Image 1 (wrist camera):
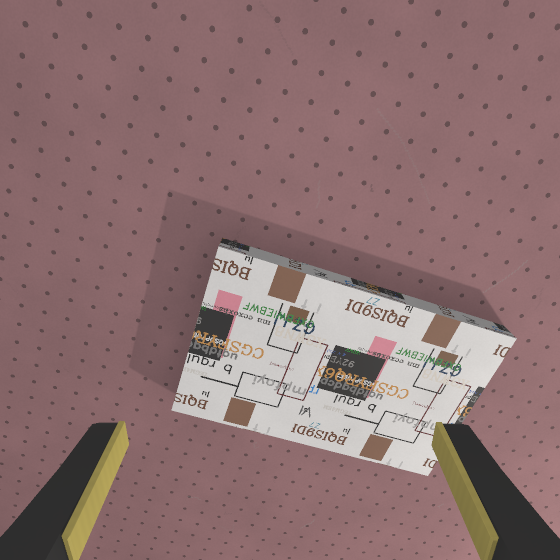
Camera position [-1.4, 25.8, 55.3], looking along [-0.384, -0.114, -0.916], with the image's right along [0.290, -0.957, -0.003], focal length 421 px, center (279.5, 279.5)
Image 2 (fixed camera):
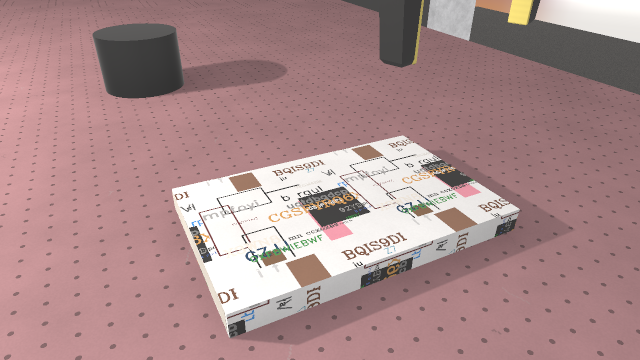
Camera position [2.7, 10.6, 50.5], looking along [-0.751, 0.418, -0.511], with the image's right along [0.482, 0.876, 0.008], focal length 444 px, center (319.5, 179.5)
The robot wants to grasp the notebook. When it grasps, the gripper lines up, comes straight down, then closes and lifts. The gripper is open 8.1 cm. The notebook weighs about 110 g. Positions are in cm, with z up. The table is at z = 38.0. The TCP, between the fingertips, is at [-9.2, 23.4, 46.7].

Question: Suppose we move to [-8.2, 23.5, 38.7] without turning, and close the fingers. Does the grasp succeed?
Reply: No

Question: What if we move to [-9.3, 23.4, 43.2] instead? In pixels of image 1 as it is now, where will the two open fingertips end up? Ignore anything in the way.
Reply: [160, 360] and [398, 360]

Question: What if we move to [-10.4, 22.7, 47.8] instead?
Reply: [133, 506] and [453, 507]

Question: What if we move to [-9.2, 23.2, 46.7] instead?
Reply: [136, 434] and [441, 435]
